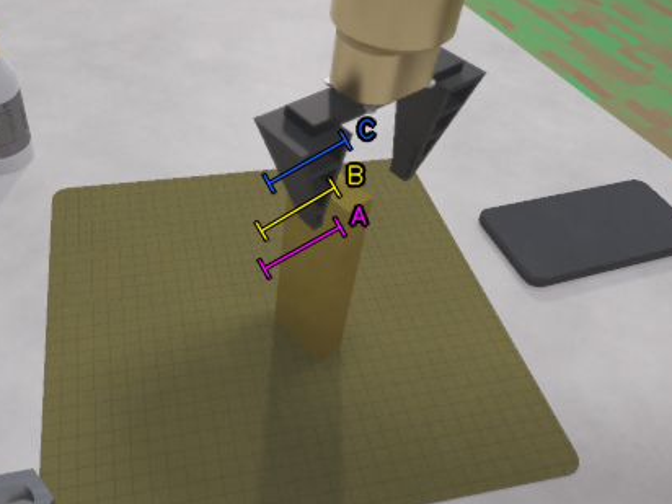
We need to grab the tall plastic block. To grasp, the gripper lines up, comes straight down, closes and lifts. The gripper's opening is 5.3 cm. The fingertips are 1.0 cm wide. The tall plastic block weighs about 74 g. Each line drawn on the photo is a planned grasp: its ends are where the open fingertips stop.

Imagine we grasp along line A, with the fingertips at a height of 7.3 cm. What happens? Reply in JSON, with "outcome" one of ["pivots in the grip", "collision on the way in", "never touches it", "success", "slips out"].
{"outcome": "success"}
